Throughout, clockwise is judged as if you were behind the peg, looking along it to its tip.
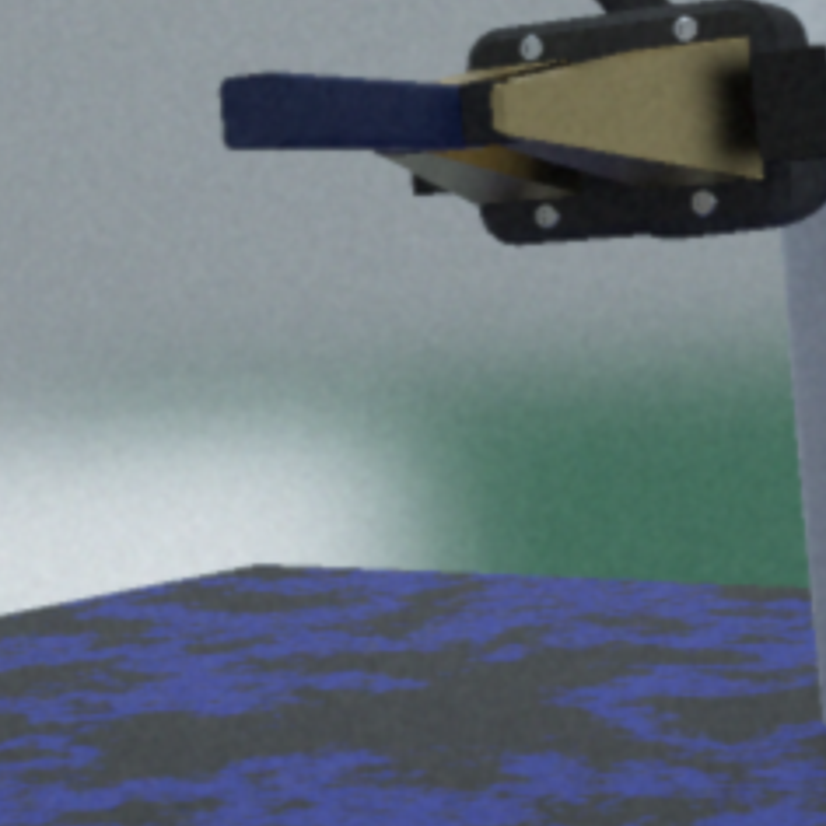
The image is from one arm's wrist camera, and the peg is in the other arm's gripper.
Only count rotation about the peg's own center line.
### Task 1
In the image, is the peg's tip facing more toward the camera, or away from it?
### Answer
toward

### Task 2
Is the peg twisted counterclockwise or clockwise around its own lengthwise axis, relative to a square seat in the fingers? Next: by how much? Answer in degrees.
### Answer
0.0 degrees
